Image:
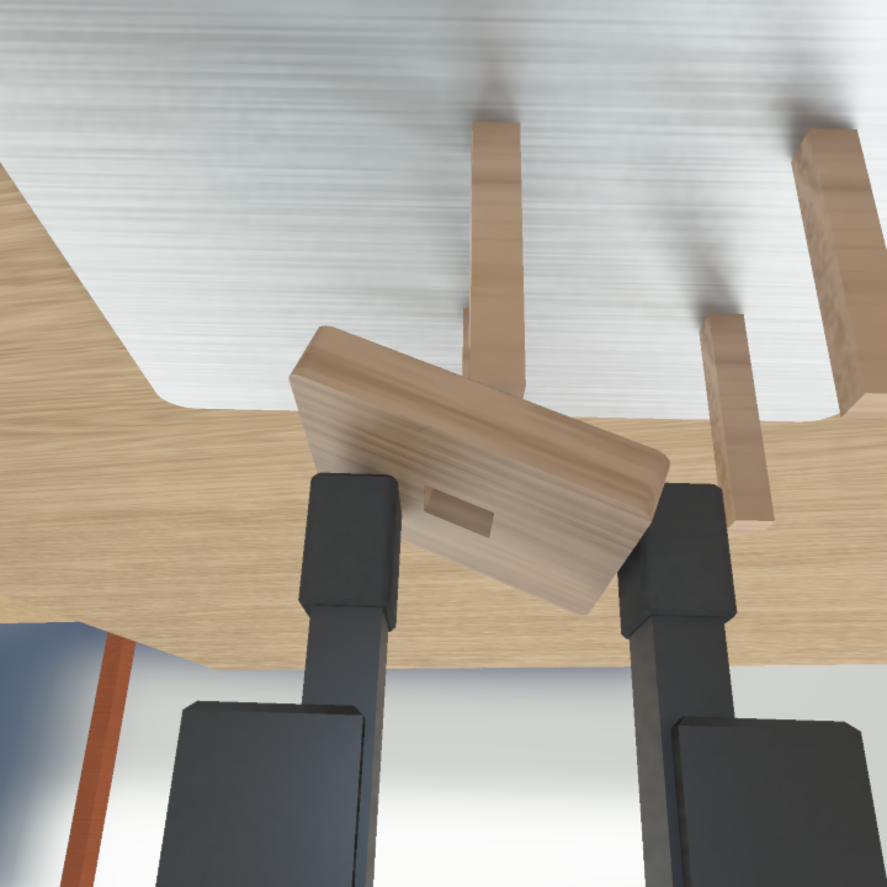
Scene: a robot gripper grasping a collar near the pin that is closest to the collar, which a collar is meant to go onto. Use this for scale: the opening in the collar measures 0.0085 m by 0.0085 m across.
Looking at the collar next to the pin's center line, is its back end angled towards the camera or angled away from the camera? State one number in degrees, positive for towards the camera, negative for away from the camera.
3

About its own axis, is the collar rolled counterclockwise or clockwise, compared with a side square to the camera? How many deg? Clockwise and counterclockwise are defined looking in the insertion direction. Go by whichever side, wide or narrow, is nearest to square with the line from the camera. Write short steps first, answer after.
Across its leading end, its midline runs from (335, 407) to (632, 525)
Square to the camera, that would run from (334, 398) to (626, 531)
So it's rolled about 7° counterclockwise
So: 7° counterclockwise

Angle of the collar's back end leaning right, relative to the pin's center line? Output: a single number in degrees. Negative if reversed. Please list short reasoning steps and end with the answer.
Leading end at (479, 464)
10 mm back along its center line: (445, 538)
If it were straight, that would be at (478, 546)
The difference has a component of 33.1 px left
At about 8.81 px/mm, that's 33.1 / 8.81 = 3.8 mm
Its back end leans asin(3.8 / 10) = 22° that way, so its leading end points right
So: -22

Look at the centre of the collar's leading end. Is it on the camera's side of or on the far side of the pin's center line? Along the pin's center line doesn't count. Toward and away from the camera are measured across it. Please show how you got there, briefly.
Leading end at (479, 464), pin at (496, 397)
Gap along the axis ≈ 11.2 mm
Pushed straight on, it lands at (479, 381)
Its miss has a component of 16.7 px towards the camera
Scale that way ≈ 3.68 px/mm
Offset = 16.7 / 3.68 = 4.5 mm
So: camera's side
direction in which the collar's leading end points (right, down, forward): [0.40, -0.82, 0.41]
